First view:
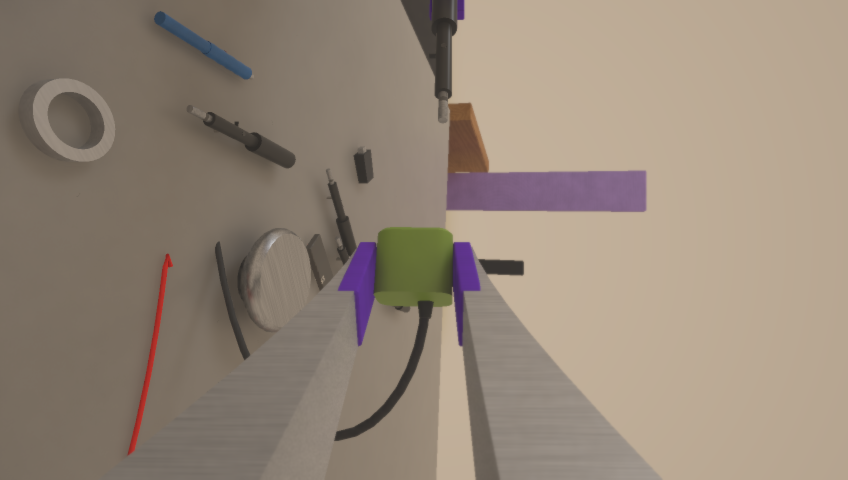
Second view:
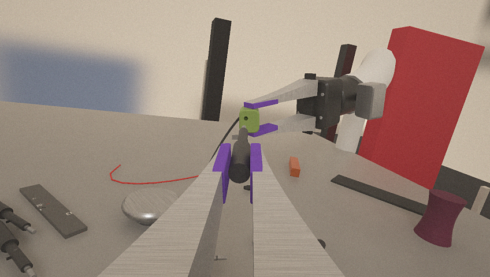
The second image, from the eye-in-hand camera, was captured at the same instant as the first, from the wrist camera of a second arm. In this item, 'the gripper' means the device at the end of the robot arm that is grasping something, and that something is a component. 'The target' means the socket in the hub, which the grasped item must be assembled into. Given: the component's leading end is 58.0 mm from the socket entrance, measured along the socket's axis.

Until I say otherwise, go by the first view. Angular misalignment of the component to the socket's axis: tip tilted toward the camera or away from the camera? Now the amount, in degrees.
0 degrees

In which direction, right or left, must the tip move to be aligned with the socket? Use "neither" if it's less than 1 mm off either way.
Left

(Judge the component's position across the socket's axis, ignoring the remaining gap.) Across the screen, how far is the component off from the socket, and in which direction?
5.3 mm to the right

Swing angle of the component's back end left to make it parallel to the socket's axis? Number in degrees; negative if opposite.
0
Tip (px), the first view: (442, 120)
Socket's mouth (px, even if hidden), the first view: (427, 241)
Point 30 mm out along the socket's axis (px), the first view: (429, 175)
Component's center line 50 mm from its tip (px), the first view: (444, 34)
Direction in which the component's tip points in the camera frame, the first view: [-0.03, 0.94, -0.35]
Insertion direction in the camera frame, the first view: [-0.03, 0.93, -0.36]
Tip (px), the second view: (243, 127)
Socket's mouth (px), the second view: (245, 118)
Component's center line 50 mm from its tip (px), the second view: (242, 145)
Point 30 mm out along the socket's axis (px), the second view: (245, 125)
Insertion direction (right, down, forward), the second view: [0.03, -0.31, 0.95]
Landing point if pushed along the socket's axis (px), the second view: (245, 114)
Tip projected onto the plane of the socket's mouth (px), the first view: (440, 241)

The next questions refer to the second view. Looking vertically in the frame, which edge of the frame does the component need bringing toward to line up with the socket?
The bottom edge

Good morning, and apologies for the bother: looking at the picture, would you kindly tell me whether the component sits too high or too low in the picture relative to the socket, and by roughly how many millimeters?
Too high, by 5.3 mm
